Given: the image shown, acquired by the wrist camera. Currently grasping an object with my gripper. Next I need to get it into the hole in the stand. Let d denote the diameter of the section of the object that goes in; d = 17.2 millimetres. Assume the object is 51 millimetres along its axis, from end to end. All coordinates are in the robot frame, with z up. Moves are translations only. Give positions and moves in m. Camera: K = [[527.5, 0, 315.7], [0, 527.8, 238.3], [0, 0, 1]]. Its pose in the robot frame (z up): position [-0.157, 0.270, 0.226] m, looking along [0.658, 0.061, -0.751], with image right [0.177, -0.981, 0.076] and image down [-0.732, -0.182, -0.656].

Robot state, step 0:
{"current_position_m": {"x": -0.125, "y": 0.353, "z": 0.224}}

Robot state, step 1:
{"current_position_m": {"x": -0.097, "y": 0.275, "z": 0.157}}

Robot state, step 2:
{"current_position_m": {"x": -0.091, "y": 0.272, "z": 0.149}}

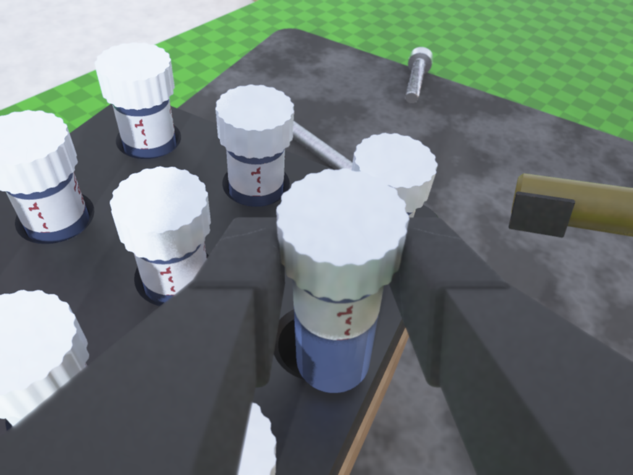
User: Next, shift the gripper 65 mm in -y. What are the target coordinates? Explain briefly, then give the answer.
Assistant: Now at {"x": -0.091, "y": 0.272, "z": 0.149}
Move by {"x": 0.000, "y": -0.065, "z": 0.000}
x: -0.091 + 0.000 = -0.091
y: 0.272 - 0.065 = 0.207
z: 0.149 + 0.000 = 0.149
Answer: {"x": -0.091, "y": 0.207, "z": 0.149}

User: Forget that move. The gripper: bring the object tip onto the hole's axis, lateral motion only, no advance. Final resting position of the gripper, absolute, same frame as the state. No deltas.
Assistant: {"x": -0.085, "y": 0.277, "z": 0.149}

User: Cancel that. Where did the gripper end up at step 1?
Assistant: {"x": -0.097, "y": 0.275, "z": 0.157}

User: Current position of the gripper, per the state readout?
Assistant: {"x": -0.091, "y": 0.272, "z": 0.149}
